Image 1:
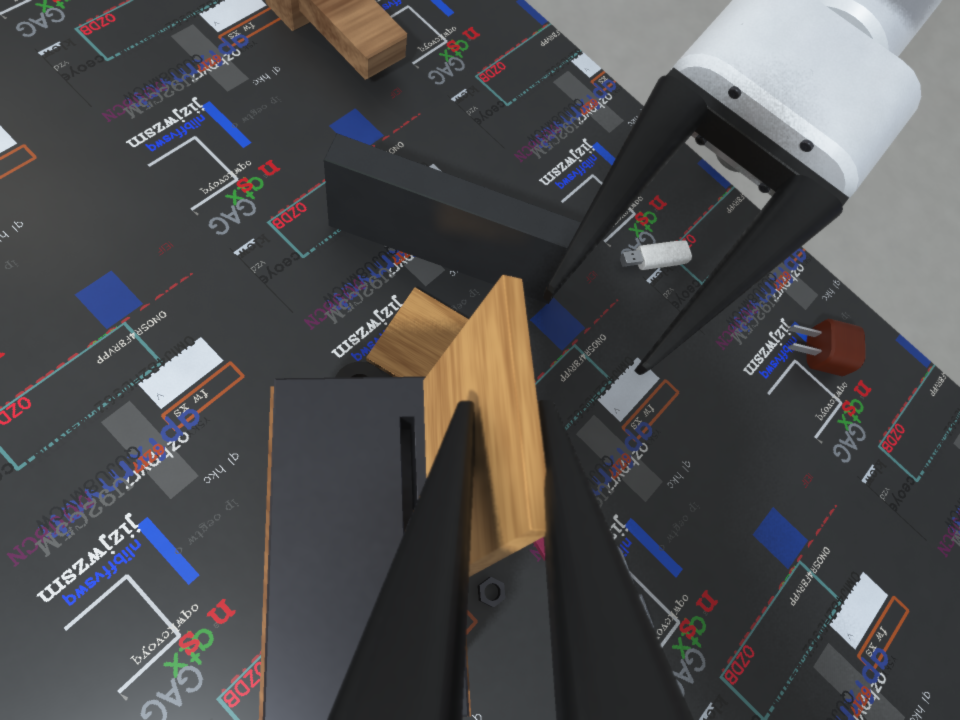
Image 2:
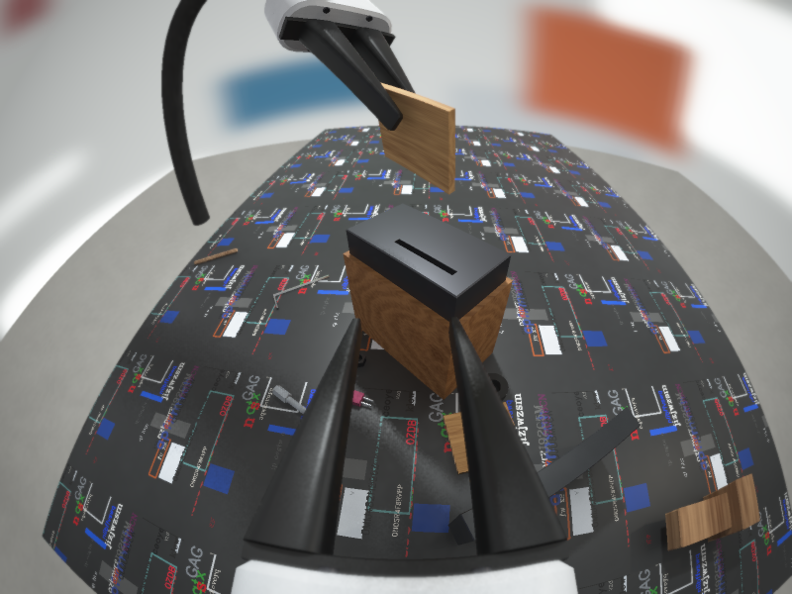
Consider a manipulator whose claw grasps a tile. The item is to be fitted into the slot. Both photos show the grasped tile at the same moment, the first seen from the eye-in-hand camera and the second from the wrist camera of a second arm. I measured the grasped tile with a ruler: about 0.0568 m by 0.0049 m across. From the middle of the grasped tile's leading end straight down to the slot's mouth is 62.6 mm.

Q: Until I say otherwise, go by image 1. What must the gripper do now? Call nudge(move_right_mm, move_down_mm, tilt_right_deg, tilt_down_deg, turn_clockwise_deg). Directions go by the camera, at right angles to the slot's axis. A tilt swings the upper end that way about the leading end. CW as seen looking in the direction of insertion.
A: nudge(-2.0, -3.7, -14, 11, -3)
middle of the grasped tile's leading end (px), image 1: (434, 476)
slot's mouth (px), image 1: (409, 494)
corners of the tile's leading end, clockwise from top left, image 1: (423, 380), (439, 382), (448, 588), (429, 588)
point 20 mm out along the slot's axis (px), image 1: (414, 486)
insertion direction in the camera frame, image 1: [-0.17, 0.33, 0.93]
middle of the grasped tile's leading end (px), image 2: (417, 171)
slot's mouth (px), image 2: (423, 255)
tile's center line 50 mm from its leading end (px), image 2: (409, 98)
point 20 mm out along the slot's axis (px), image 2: (423, 231)
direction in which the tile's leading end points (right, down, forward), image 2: [0.13, 0.49, 0.87]
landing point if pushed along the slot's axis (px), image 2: (418, 254)
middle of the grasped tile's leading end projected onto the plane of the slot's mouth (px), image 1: (415, 505)
